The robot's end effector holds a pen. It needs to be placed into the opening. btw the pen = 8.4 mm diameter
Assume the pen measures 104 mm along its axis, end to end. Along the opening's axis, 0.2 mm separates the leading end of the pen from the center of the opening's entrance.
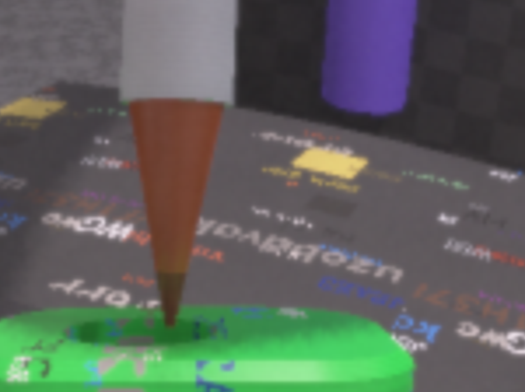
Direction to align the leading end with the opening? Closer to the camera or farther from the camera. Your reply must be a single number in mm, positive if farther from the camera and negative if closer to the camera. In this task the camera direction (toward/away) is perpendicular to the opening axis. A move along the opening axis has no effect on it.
-1
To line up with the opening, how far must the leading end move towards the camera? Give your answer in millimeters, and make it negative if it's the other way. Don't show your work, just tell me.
1
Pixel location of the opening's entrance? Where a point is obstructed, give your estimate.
[139, 330]
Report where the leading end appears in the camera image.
[169, 326]
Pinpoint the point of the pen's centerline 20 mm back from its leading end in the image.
[177, 69]
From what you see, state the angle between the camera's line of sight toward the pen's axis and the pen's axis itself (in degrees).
81 degrees
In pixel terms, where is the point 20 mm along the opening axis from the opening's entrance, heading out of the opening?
[137, 70]
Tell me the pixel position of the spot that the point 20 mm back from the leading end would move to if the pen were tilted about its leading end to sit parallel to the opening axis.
[169, 68]
